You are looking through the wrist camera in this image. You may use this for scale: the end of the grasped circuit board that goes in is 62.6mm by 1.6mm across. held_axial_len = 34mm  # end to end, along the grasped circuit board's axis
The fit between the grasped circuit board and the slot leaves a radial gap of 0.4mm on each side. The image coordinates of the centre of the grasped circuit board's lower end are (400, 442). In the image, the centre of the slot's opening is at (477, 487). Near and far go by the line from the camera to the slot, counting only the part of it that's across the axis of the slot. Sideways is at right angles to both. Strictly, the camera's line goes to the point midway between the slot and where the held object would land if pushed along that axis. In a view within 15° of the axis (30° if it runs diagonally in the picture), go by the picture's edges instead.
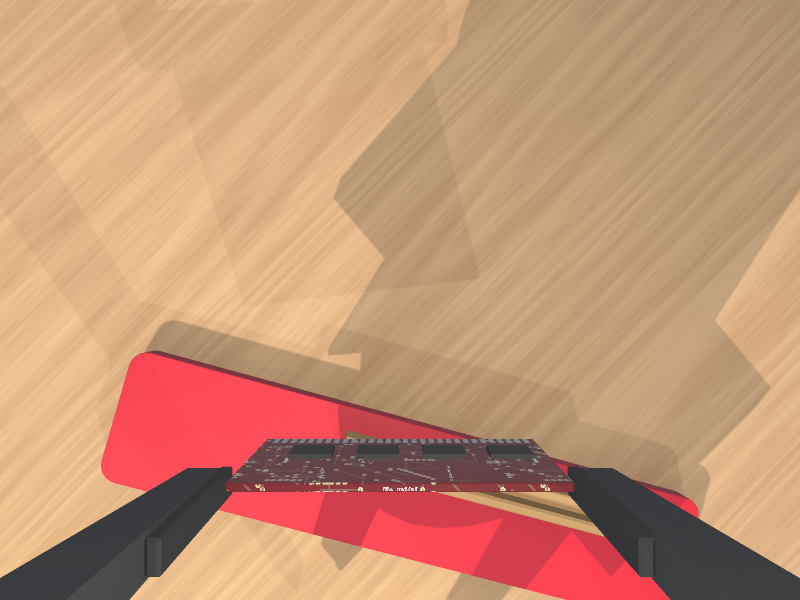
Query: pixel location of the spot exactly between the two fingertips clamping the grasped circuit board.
(399, 479)
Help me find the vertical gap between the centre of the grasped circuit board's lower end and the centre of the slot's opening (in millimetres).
4.1 mm
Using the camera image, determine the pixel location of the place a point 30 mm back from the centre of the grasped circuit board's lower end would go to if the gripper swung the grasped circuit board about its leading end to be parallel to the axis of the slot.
(408, 481)
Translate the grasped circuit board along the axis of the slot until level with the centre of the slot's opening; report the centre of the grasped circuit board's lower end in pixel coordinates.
(399, 438)
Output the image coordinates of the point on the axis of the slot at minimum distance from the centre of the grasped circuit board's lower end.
(480, 493)
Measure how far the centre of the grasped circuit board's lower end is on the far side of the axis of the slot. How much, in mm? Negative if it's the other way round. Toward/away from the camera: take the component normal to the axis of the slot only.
-19.0
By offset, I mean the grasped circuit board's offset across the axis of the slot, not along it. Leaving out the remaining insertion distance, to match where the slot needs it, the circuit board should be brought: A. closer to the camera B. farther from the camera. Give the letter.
B
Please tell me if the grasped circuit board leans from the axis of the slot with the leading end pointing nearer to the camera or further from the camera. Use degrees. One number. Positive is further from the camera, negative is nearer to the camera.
1
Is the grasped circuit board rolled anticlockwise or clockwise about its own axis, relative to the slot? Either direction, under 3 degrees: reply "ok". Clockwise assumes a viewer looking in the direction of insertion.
Anticlockwise
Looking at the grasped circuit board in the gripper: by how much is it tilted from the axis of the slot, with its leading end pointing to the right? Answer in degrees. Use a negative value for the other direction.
3
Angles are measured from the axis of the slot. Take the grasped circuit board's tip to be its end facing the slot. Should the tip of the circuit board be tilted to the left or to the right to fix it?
The tip should be tilted to the left.
